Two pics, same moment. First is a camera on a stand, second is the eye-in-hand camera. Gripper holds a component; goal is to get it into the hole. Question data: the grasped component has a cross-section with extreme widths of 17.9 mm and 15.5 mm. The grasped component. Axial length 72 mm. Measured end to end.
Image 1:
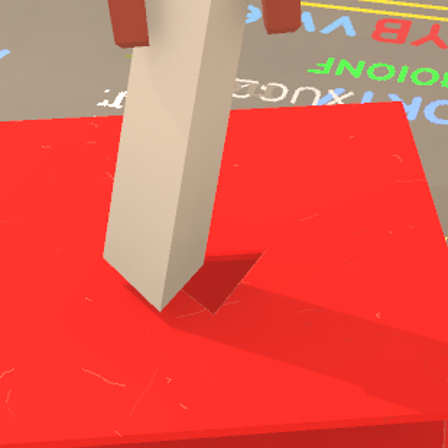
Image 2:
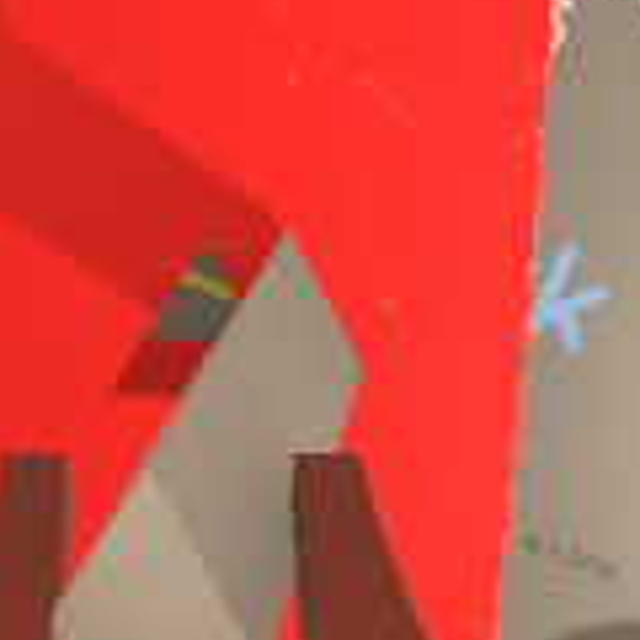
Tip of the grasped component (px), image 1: [155, 277]
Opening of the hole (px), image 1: [207, 273]
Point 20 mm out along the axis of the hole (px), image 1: [204, 177]
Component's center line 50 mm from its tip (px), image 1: [195, 30]
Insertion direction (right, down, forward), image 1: [-0.04, 0.81, 0.59]
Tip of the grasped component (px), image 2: [284, 317]
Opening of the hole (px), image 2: [201, 346]
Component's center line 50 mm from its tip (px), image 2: [202, 483]
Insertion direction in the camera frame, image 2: [0.05, -0.45, 0.89]
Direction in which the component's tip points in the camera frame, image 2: [0.21, -0.41, 0.89]
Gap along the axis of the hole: 2.9 mm
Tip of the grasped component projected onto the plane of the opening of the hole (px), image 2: [284, 309]
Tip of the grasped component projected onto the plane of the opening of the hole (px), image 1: [156, 291]

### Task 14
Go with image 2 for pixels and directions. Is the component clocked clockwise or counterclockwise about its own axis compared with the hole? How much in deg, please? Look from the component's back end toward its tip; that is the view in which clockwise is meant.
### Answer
0.0 degrees

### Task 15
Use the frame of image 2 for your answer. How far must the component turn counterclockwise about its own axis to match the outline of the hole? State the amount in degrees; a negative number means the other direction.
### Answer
0.0

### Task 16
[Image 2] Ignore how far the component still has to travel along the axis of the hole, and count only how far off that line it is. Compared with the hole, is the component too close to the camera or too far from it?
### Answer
Too close

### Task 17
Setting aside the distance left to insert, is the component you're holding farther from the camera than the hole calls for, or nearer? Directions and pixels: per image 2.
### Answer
Nearer

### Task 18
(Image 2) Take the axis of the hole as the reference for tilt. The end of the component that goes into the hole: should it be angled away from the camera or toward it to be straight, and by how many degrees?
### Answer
Toward the camera, 2.0°

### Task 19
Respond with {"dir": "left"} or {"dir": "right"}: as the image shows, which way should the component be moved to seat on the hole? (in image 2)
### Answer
{"dir": "left"}

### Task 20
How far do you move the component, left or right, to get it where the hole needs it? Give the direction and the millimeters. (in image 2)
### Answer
9.6 mm left

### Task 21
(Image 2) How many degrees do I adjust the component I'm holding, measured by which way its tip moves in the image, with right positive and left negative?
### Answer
-9.2°

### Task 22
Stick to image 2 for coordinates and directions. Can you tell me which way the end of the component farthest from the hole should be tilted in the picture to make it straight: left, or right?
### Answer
Right
